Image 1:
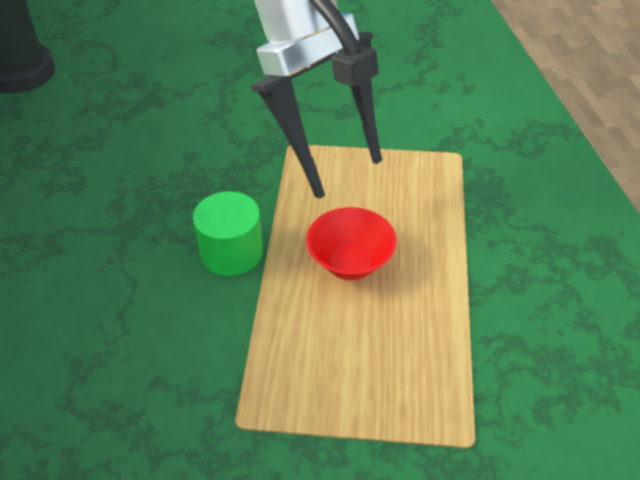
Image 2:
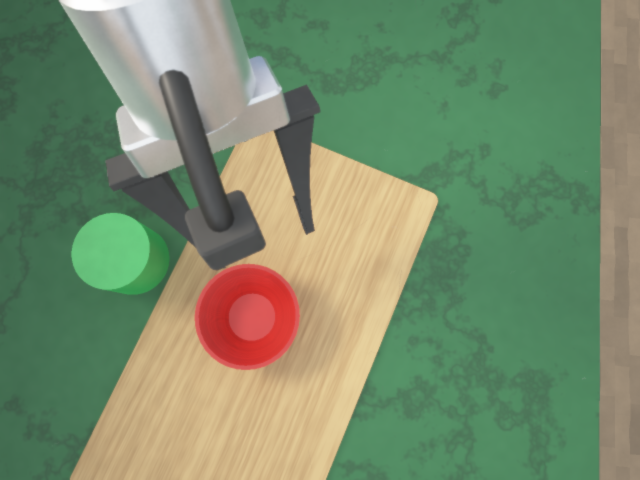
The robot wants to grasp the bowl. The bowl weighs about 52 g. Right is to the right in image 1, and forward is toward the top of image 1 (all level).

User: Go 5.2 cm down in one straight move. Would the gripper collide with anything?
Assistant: Yes
